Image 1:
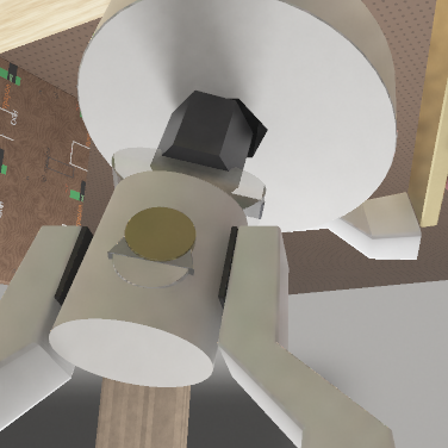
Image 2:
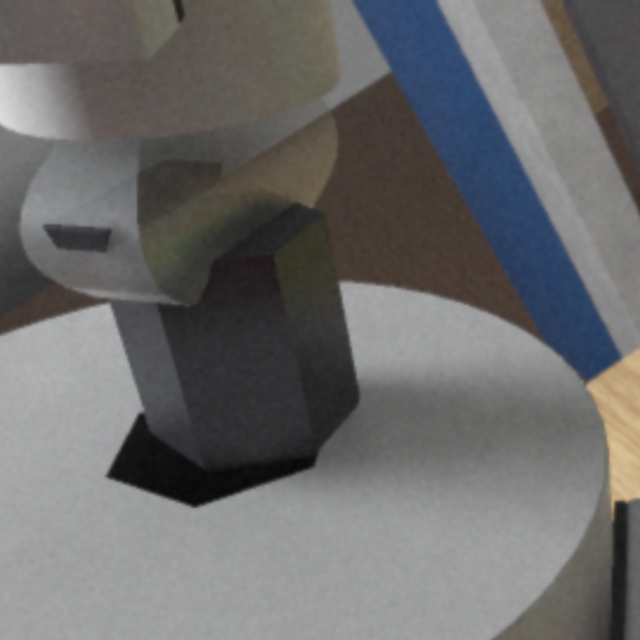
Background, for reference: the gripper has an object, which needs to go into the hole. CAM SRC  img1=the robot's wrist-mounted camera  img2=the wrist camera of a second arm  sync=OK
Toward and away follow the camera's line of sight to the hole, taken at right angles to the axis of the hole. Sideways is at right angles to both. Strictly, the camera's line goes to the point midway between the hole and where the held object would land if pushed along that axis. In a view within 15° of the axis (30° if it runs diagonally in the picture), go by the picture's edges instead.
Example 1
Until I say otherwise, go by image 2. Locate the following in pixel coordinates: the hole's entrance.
(223, 439)
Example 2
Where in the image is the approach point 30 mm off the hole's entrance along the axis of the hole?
(116, 82)
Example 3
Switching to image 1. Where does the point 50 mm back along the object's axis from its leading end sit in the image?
(149, 311)
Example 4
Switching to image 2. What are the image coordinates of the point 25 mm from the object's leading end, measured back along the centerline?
(186, 130)
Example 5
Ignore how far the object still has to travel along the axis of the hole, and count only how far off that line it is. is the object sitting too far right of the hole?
yes
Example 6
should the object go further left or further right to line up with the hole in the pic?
further left
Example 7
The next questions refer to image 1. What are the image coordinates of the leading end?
(213, 121)
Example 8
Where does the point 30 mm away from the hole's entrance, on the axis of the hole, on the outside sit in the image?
(200, 230)
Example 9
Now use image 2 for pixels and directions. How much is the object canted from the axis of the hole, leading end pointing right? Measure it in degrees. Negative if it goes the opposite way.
-1.1
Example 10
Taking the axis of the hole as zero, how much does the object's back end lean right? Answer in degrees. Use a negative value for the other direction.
+1.1
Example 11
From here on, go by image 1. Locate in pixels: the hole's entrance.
(224, 129)
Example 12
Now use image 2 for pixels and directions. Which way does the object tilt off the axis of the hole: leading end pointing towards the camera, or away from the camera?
Towards
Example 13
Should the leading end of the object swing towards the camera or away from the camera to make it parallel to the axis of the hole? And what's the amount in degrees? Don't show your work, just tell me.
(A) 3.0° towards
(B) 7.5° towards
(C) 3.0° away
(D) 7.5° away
C
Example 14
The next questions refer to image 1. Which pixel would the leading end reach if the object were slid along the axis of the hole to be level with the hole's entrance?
(214, 119)
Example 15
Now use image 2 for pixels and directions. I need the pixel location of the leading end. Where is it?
(259, 422)
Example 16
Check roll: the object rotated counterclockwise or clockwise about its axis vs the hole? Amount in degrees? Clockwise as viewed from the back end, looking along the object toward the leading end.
Clockwise, 16.2°
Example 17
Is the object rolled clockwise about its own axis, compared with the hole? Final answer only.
Yes
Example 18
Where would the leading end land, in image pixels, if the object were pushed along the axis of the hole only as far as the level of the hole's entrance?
(261, 427)
